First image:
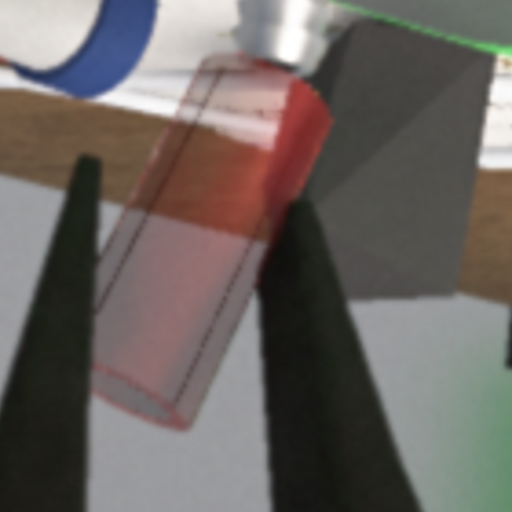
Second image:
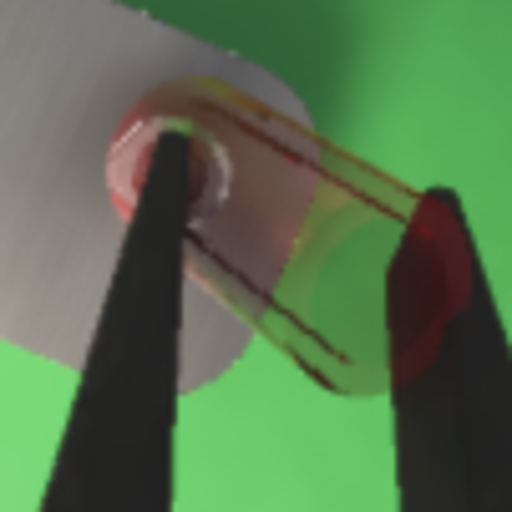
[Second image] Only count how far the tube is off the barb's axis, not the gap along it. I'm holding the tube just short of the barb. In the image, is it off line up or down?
up
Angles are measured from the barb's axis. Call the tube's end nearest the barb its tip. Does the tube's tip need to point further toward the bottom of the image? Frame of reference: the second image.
Yes
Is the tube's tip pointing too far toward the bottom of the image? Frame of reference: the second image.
No
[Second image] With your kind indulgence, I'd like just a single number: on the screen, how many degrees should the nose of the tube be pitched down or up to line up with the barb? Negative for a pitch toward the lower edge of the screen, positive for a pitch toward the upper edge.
-12.6°
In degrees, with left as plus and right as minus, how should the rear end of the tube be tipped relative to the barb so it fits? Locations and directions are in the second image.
+16.1°
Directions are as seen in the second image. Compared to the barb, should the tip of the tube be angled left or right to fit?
Right.
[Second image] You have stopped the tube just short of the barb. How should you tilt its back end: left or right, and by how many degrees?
Left, 16.1°
